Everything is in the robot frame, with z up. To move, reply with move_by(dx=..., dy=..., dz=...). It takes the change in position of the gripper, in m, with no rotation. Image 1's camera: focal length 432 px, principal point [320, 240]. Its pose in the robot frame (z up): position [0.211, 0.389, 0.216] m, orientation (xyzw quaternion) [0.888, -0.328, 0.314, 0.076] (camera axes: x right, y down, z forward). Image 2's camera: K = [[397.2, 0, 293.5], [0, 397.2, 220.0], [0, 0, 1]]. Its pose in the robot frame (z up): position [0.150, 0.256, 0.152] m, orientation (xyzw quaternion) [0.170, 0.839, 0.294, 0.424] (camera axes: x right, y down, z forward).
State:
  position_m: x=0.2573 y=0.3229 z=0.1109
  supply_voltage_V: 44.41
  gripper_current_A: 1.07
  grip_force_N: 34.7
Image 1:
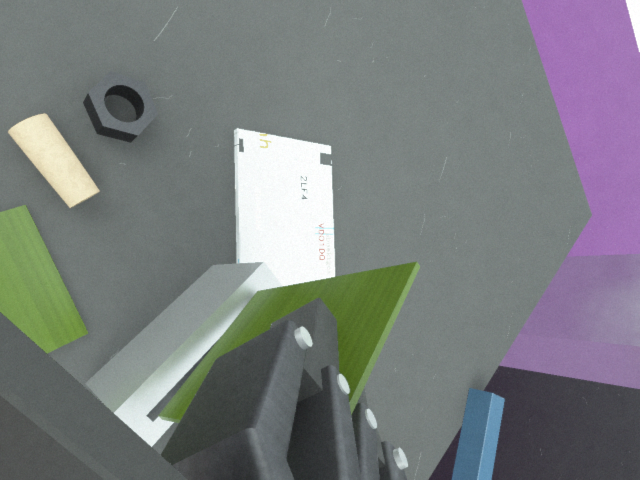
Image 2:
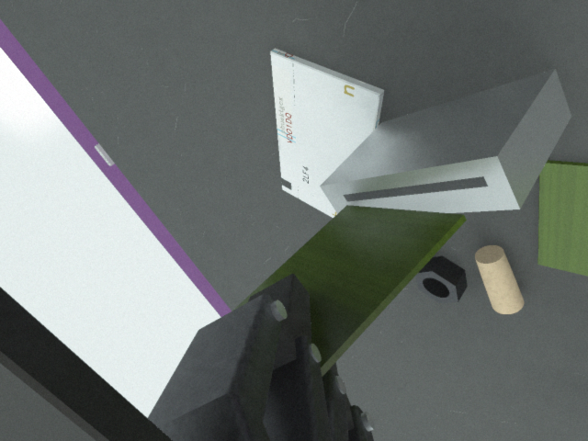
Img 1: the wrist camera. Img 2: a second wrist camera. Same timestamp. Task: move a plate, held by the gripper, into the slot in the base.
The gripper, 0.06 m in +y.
move_by(dx=0.0000, dy=0.0600, dz=0.0000)
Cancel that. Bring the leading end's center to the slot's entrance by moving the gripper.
move_by(dx=-0.0007, dy=-0.0033, dz=-0.0071)
